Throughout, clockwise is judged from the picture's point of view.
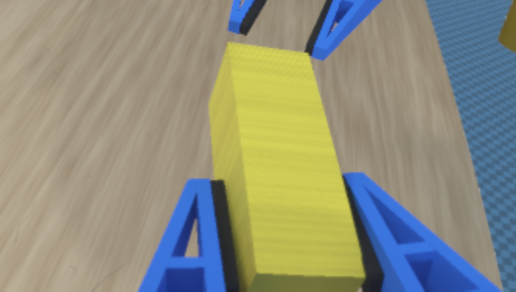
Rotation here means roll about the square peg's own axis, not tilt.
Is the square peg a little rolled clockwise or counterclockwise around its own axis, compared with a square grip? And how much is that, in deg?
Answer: clockwise, 11°
